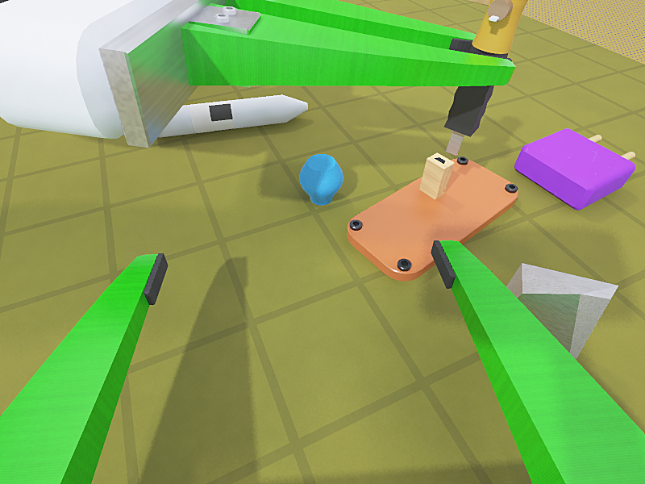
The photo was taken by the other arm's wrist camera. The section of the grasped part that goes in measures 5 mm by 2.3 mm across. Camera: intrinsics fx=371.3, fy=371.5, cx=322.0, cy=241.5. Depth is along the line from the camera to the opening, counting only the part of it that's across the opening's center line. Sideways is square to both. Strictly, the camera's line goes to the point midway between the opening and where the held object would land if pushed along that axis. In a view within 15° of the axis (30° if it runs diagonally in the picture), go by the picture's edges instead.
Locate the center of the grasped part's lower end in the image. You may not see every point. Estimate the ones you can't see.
x=451, y=152
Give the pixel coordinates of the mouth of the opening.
x=440, y=160
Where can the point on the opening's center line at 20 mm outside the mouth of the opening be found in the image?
x=452, y=120
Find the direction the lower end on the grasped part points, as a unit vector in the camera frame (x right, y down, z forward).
[-0.06, 0.68, 0.73]
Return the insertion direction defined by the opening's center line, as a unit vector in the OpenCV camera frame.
[0.00, 0.67, 0.74]
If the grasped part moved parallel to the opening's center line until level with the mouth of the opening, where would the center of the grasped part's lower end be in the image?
x=446, y=171
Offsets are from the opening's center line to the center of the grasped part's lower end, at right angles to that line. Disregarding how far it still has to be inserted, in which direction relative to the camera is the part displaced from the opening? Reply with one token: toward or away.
toward
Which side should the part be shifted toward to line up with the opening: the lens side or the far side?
the far side
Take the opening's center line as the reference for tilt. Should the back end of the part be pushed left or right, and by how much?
Left, 3°
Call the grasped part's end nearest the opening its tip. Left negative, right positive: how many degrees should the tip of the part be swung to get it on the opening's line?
3°
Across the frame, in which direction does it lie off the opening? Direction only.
right
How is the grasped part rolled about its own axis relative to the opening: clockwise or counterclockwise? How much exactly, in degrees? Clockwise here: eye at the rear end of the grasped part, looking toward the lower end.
Hard to tell from this view: somewhere between 3° clockwise and 34° counterclockwise. A closer look or another angle would help.
